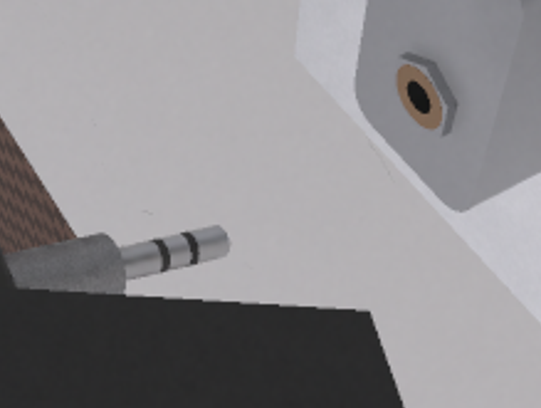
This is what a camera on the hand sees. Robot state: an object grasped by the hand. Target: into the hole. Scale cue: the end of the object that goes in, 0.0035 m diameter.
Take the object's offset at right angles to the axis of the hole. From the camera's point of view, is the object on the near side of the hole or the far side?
The near side.
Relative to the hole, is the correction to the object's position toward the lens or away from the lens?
Away from the lens
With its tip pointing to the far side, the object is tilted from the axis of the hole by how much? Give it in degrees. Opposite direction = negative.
14
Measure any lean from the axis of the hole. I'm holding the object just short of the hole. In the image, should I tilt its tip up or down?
Up
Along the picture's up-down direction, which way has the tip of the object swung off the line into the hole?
Downward
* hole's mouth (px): (418, 97)
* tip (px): (223, 240)
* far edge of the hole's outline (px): (411, 101)
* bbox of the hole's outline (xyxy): [407, 80, 430, 113]
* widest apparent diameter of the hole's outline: 37 px
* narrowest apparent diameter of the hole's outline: 18 px
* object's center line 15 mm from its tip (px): (98, 269)
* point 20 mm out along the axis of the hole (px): (266, 172)
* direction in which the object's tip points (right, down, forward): [0.91, -0.18, 0.38]
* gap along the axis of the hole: 2.95 cm
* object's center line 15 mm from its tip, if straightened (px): (98, 303)
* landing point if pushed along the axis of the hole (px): (456, 123)
